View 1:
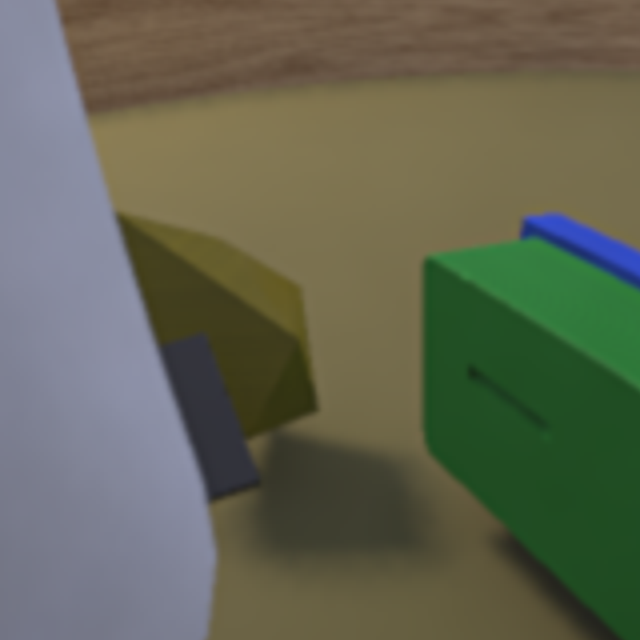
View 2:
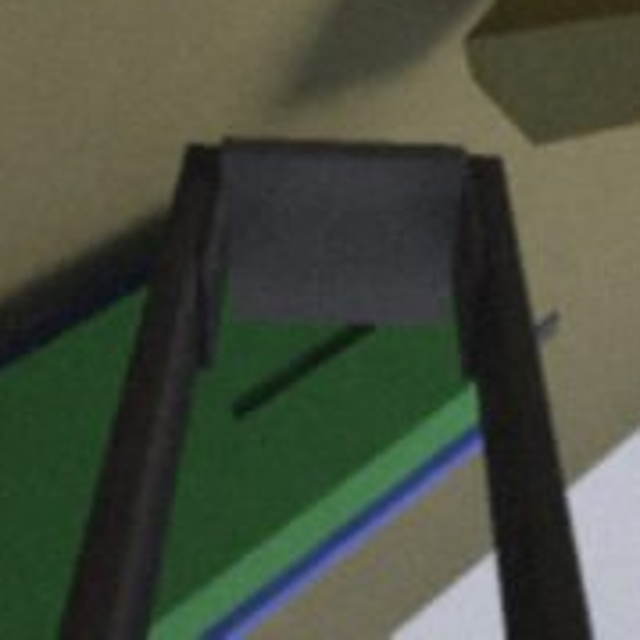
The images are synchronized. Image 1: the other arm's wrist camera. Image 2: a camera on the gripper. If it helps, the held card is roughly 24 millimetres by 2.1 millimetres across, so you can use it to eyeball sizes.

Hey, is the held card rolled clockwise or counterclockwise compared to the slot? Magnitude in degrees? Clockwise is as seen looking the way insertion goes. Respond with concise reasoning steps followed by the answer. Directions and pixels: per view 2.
Across its leading end, its midline runs from [237, 311] to [442, 318]
Matched to the slot, that would run from [248, 373] to [423, 262]
So it's rolled about 34° clockwise
Answer: 34° clockwise
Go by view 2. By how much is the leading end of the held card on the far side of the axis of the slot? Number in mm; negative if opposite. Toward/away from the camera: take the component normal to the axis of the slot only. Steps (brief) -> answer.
View 2: leading end at [339, 314], slot at [304, 364]
View 1: leading end at [231, 406], slot at [506, 400]
Let g be the gap along the axis, d the offset away from view 2's camera, and s the offset to the right in view 2
s ≈ 4.8 mm
In view 2 it looks 4.6 mm out along the axis: 0.31 g + 0.95 d - 0.04 s = 4.6
In view 1 it looks 35.5 mm out along the axis: 0.88 g + 0.42 d + 0.23 s = 35.5
Solving: g = 43.4 mm, d = -9.1 mm
Answer: -9.1
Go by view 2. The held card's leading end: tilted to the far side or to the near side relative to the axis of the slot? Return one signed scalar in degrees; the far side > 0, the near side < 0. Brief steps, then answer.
If it were straight, the held card would be seen about 21° from end-on
It's seen about 26° from end-on
Its tail end leans 26 - 21 = 5° to the far side, so its leading end points to the near side
Answer: -5
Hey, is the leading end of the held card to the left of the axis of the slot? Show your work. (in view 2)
Leading end at [339, 314], slot at [304, 364]
Gap along the axis ≈ 43.6 mm
Pushed straight in, it lands at [336, 434]
Its miss has a component of 31.5 px right
Scale that way ≈ 6.64 px/mm
Offset = 31.5 / 6.64 = 4.7 mm
Answer: no
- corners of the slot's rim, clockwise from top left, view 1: [467, 362], [550, 425], [549, 442], [467, 378]
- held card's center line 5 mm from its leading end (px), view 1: [196, 418]
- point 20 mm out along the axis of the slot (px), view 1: [390, 430]
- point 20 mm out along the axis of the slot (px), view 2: [302, 311]
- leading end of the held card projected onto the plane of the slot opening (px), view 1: [510, 340]
